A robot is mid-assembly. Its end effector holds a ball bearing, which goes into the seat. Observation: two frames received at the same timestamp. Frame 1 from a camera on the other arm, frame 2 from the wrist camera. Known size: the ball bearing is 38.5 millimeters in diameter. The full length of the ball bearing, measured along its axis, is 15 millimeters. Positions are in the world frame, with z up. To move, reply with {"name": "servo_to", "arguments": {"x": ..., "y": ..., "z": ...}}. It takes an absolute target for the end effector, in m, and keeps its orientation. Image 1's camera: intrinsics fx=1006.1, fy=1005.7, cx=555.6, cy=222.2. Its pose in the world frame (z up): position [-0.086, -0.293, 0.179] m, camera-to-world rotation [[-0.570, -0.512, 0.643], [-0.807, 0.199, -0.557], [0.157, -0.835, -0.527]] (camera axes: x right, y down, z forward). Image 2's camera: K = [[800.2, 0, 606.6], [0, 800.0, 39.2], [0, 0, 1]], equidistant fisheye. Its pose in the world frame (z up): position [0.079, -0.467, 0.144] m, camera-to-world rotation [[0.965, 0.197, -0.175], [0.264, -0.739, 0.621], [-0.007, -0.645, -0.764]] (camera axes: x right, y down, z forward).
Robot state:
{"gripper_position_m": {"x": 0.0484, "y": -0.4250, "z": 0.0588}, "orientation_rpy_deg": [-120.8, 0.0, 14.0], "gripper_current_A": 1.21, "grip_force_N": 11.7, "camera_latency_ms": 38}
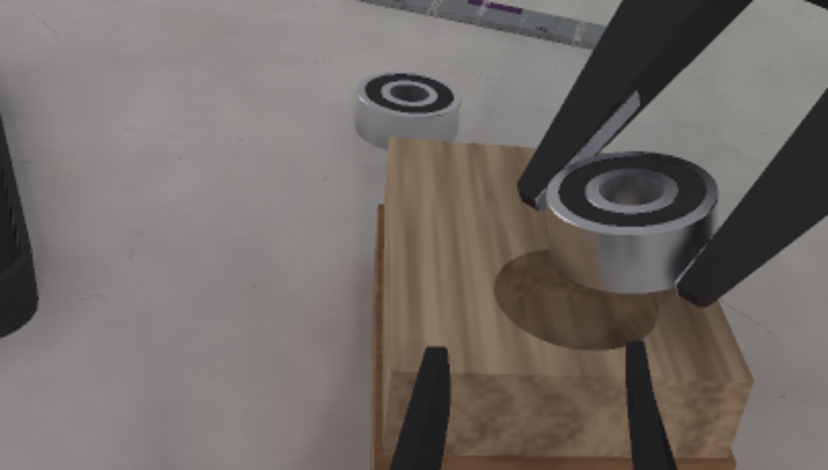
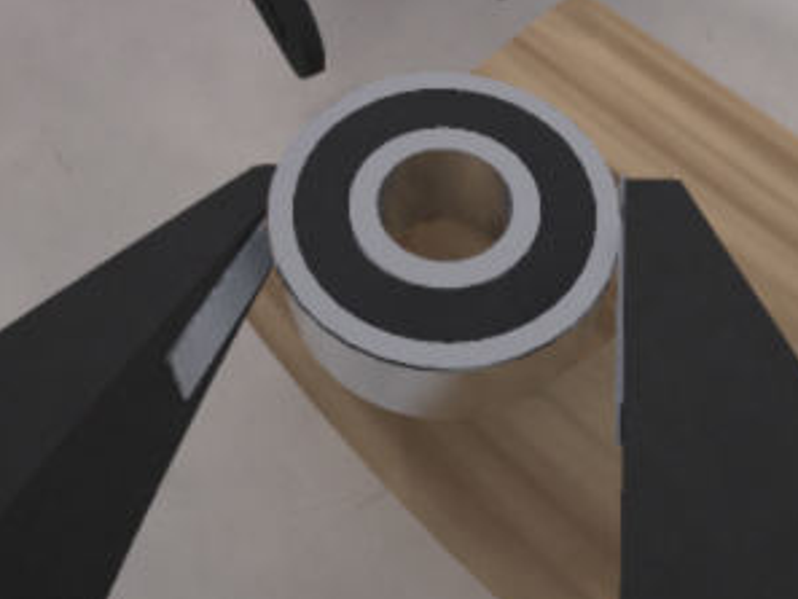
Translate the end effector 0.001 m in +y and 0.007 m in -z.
{"name": "servo_to", "arguments": {"x": 0.0484, "y": -0.4240, "z": 0.0518}}
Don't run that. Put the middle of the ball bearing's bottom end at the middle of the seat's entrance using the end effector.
{"name": "servo_to", "arguments": {"x": 0.0517, "y": -0.4143, "z": 0.0452}}
